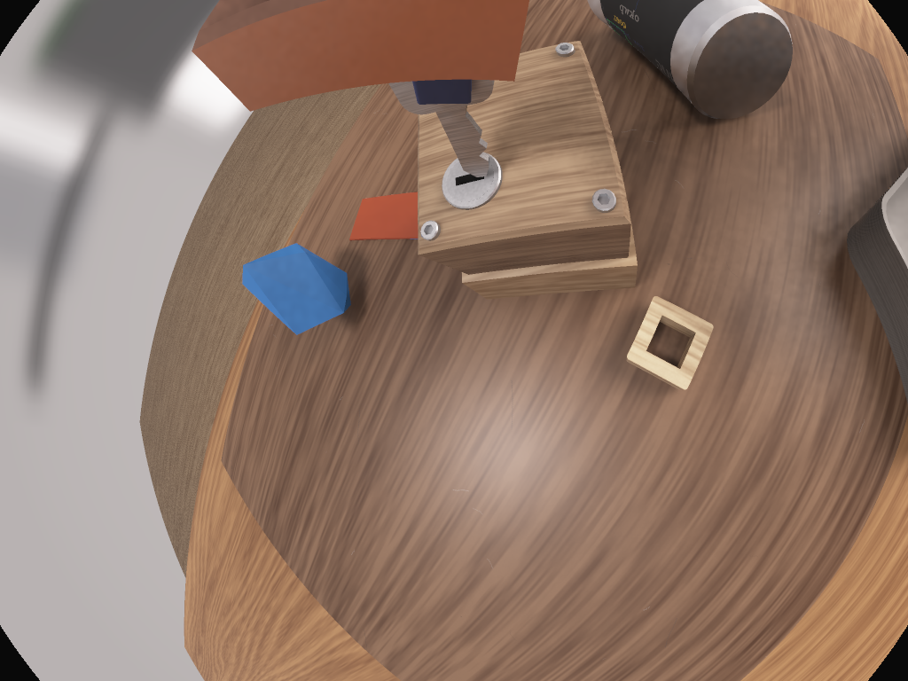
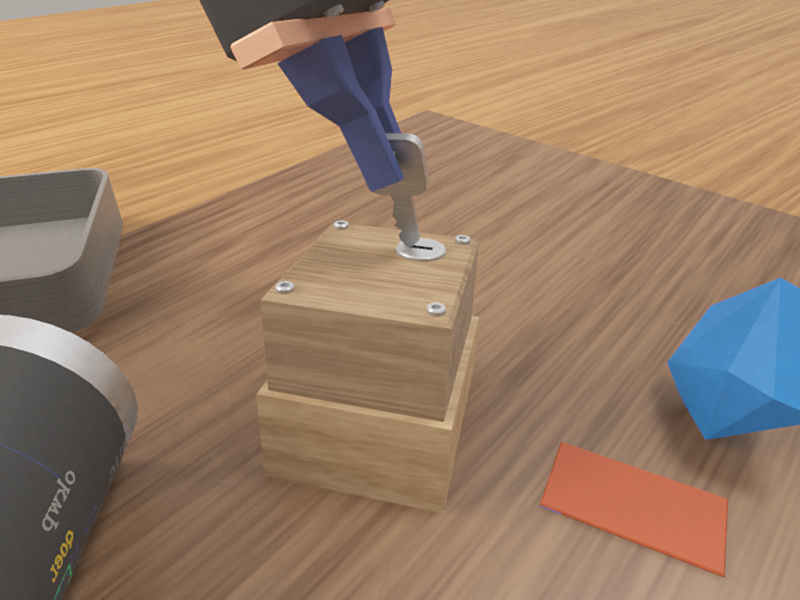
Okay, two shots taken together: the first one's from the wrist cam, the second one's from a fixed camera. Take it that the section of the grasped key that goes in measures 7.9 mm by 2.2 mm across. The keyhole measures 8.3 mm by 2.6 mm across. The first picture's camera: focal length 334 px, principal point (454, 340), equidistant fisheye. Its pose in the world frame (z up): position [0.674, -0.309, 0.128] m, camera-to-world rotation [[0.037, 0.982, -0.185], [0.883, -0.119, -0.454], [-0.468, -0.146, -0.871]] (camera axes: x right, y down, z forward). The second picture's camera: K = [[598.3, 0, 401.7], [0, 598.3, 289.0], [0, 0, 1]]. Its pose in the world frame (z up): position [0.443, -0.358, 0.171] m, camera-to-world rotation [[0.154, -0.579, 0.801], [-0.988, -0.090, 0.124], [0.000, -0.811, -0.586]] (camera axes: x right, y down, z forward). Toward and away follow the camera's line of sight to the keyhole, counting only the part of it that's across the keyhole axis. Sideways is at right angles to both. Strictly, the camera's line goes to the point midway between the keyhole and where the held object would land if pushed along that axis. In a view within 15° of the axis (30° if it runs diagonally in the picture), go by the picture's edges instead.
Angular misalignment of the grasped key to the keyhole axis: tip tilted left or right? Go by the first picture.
Left
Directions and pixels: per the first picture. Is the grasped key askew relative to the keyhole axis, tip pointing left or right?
Left
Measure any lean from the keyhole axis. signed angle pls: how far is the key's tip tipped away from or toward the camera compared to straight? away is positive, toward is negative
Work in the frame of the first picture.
-12°
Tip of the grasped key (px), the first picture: (482, 173)
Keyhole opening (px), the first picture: (469, 178)
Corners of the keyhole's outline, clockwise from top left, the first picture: (455, 177), (483, 170), (484, 178), (455, 186)
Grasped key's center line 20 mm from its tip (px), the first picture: (456, 112)
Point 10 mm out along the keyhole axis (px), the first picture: (451, 161)
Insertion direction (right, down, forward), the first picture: [0.47, 0.00, 0.88]
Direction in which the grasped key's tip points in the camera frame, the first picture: [0.34, 0.33, 0.88]
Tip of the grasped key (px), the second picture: (410, 244)
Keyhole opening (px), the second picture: (421, 247)
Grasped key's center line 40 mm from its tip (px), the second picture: (389, 143)
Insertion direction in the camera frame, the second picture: [-0.03, 0.88, 0.46]
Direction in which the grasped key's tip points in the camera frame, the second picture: [0.17, 0.70, 0.70]
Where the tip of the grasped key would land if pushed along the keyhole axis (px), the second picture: (410, 246)
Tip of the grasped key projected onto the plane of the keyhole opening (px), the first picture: (483, 175)
